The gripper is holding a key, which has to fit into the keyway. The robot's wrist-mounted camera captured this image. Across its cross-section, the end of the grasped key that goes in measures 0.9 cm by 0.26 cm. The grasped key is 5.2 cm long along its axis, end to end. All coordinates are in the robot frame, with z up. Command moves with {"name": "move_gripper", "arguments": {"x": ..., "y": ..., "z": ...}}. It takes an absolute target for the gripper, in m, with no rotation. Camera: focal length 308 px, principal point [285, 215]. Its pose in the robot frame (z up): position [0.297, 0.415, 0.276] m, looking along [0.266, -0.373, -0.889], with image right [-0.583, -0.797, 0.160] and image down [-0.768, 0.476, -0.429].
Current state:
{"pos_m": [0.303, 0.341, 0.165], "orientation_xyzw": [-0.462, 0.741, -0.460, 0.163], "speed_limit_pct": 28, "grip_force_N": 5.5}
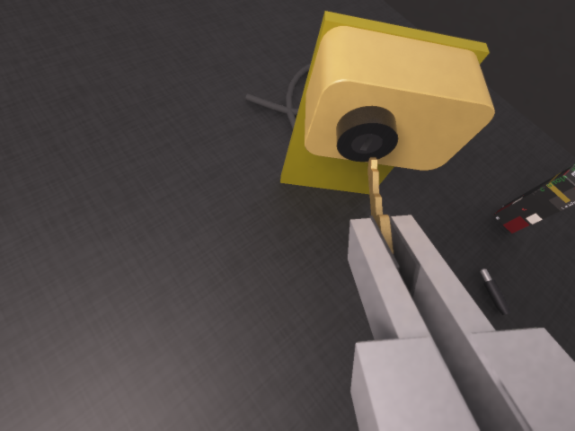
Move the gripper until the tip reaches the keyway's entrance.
{"name": "move_gripper", "arguments": {"x": 0.313, "y": 0.333, "z": 0.160}}
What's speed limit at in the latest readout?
28%
